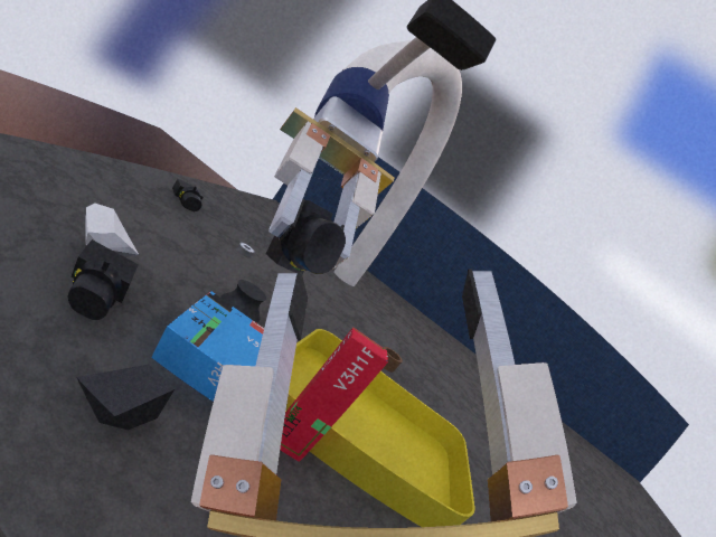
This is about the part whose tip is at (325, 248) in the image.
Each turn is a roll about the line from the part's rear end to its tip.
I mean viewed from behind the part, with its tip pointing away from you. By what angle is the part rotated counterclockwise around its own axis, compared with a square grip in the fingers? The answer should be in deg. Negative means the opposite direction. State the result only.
-4
